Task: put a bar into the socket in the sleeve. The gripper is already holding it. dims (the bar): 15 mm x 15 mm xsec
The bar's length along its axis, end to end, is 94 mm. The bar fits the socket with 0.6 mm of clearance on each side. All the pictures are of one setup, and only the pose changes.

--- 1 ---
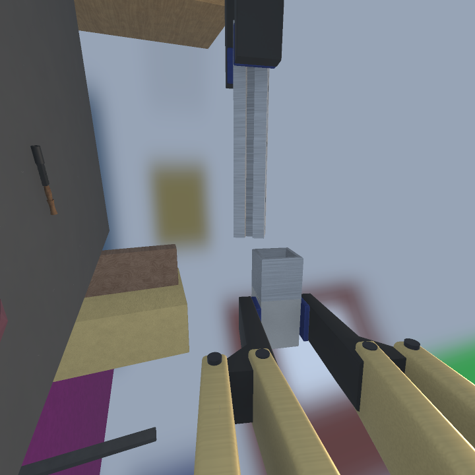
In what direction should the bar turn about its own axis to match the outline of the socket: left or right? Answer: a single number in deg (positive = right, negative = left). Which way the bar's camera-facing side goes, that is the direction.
19
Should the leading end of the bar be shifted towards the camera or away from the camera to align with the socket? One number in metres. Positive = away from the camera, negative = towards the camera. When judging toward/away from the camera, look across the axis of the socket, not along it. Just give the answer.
-0.0047
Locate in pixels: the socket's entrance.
(276, 252)
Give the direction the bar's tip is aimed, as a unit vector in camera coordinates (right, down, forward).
[0.00, 0.98, 0.21]

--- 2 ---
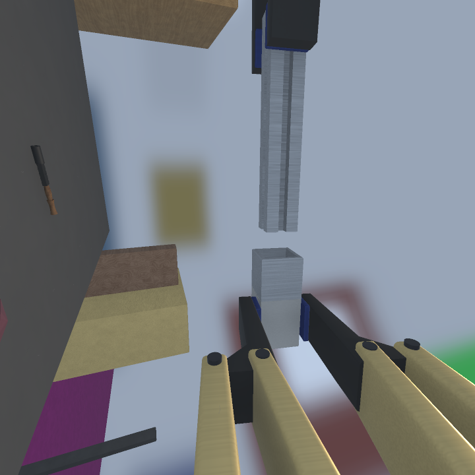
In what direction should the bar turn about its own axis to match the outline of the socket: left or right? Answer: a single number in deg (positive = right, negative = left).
0
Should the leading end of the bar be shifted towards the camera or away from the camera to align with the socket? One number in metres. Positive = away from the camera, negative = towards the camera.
0.0000
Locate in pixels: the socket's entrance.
(276, 252)
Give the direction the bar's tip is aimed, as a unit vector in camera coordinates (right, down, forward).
[0.00, 0.98, 0.21]

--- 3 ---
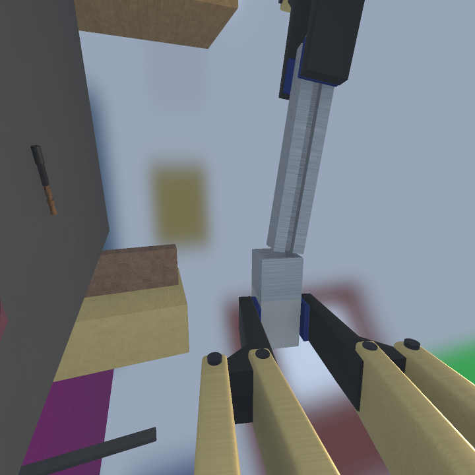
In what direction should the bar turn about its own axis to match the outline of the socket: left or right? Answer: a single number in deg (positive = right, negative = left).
3
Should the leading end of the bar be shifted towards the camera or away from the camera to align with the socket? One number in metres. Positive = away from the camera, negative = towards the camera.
-0.0012
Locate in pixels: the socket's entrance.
(276, 252)
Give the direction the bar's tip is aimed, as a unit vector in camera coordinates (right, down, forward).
[-0.14, 0.98, 0.17]

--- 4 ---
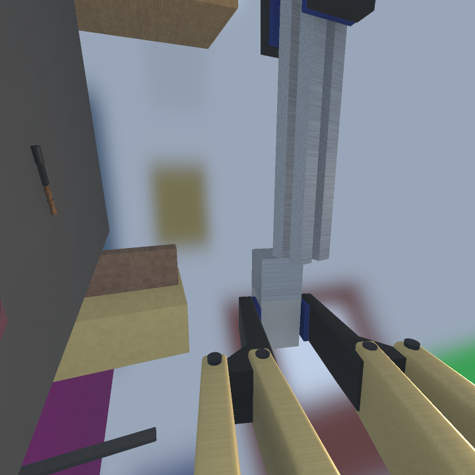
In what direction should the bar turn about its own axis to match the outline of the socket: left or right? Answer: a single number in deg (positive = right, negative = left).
-23
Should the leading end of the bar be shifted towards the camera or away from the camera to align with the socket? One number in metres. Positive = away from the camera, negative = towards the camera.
0.0284
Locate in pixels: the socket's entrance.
(276, 252)
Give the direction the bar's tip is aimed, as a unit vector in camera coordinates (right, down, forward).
[0.00, 0.98, 0.21]

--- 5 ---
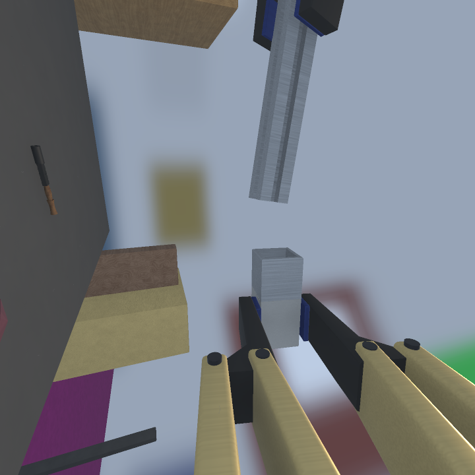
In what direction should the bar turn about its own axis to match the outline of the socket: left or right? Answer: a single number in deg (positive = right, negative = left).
-9
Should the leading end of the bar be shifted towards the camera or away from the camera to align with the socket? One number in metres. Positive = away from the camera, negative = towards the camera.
-0.0060
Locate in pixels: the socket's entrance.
(276, 252)
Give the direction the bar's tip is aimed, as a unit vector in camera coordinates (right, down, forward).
[-0.14, 0.97, 0.18]

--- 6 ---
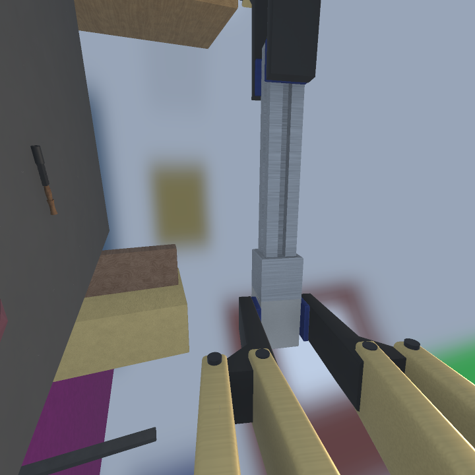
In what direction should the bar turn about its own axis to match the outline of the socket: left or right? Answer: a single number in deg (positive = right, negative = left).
0
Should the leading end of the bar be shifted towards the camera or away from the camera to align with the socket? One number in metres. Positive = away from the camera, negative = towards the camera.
0.0000
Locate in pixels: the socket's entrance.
(276, 252)
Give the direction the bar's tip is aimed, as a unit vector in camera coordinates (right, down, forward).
[0.00, 0.98, 0.21]

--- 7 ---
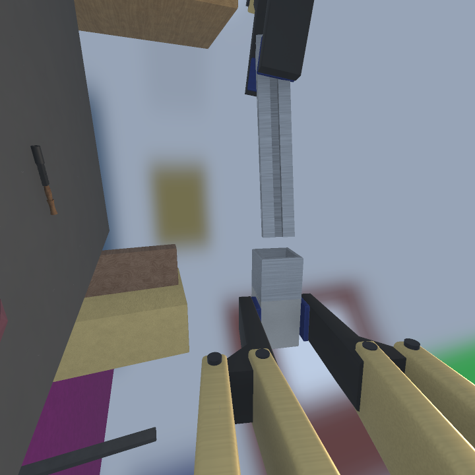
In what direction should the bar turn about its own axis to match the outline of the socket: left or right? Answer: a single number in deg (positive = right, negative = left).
12
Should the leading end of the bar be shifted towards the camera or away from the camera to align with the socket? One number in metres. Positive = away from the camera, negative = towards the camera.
-0.0021
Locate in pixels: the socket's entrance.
(276, 252)
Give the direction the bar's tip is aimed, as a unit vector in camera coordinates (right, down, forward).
[0.04, 1.00, 0.05]

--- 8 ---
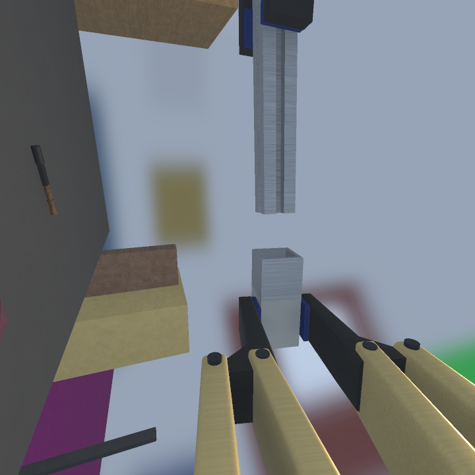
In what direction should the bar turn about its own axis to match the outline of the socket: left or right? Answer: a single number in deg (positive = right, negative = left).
-2
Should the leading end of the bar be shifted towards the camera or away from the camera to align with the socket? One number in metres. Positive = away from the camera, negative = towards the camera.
0.0005
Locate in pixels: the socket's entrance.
(276, 252)
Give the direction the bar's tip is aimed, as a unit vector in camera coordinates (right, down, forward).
[0.03, 0.98, 0.18]
